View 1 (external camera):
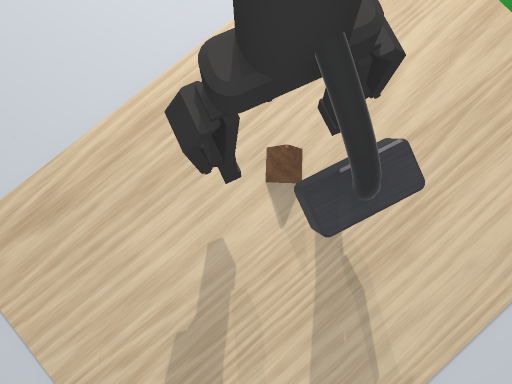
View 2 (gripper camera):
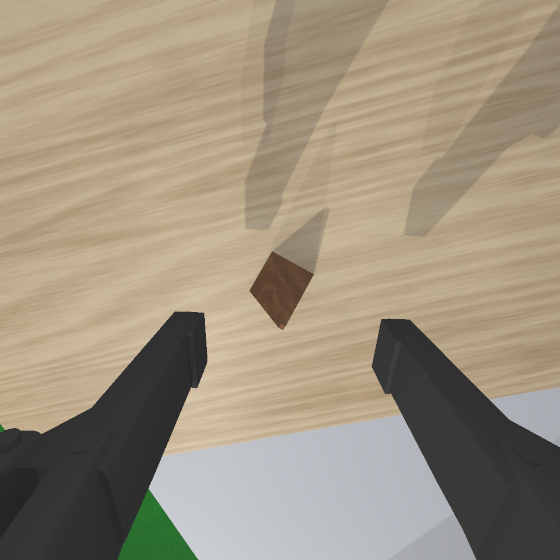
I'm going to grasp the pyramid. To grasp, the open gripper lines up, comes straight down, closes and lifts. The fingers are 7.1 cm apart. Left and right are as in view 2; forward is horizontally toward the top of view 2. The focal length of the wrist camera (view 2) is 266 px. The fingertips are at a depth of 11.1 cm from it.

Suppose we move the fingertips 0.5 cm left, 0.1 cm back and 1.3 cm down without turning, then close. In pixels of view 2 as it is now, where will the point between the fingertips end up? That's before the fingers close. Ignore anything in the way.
[279, 326]

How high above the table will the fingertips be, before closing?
4.3 cm

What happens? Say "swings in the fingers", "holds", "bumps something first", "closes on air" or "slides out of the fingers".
holds

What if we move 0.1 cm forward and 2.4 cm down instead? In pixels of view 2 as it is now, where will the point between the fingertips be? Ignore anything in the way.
[289, 311]

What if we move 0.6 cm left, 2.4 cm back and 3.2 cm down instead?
[276, 344]

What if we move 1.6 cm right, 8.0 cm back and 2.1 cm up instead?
[326, 515]
